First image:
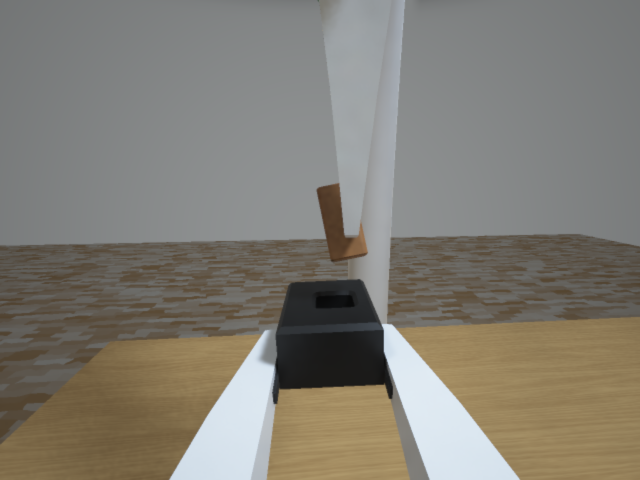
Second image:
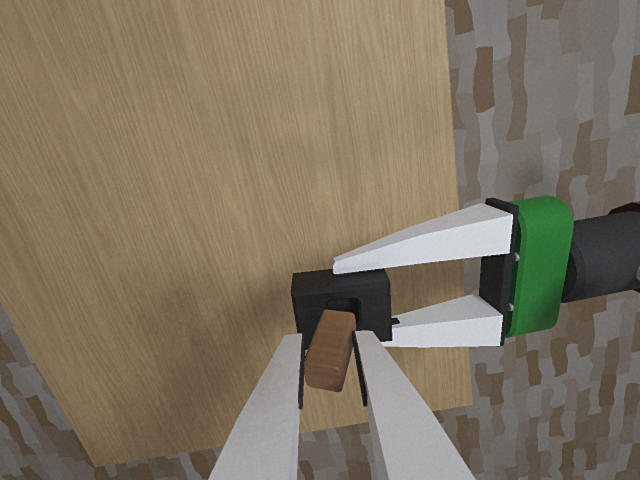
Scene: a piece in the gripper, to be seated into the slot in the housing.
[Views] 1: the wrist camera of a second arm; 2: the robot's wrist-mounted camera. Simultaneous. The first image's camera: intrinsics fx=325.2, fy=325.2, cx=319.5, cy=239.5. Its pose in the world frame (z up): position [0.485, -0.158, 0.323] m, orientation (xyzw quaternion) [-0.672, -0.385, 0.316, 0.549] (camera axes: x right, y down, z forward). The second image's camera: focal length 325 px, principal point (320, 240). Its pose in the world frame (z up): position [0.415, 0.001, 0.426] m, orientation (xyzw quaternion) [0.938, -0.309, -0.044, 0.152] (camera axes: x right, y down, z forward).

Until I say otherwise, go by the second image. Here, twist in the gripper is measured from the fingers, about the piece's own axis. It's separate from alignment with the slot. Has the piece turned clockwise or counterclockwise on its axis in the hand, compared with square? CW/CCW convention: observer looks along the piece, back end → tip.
Counterclockwise
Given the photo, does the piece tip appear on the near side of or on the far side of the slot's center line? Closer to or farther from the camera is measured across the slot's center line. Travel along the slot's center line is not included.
Near side
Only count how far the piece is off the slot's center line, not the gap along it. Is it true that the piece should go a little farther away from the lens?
Yes
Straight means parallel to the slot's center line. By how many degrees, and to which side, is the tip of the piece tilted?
18.7° to the right
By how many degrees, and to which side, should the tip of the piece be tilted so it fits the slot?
18.7° to the left
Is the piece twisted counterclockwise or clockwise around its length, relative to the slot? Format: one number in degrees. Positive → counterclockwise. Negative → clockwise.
-1.5
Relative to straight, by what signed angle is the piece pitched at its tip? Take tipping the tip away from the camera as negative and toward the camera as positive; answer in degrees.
+8.5°
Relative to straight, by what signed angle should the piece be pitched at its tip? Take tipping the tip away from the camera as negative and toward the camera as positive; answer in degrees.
-8.5°
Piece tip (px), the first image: (349, 258)
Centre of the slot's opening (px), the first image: (334, 298)
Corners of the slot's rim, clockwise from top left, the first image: (315, 292), (351, 291), (355, 305), (315, 307)
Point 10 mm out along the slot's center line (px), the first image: (333, 277)
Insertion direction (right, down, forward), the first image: [0.05, 0.98, 0.20]
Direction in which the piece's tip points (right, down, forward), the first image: [0.20, 0.97, -0.12]
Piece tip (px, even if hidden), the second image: (339, 322)
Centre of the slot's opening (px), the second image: (343, 314)
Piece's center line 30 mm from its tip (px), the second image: (323, 373)
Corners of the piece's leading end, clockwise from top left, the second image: (323, 309), (354, 312), (355, 335), (326, 331)
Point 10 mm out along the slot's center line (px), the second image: (345, 325)
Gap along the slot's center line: 1.7 cm
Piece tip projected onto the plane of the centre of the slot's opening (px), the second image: (337, 303)
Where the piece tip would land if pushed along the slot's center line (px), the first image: (350, 295)
